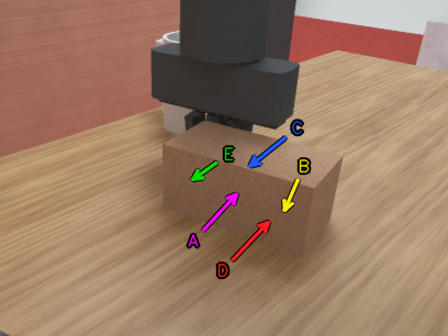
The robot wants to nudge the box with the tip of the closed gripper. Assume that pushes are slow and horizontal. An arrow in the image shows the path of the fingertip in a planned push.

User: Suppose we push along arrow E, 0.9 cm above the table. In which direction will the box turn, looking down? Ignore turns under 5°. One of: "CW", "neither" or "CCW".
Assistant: CCW

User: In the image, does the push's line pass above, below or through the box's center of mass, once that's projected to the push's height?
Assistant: Above it

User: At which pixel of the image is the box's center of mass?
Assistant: (248, 182)

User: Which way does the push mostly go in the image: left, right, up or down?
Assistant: left

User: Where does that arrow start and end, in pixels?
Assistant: From (216, 163) to (193, 179)
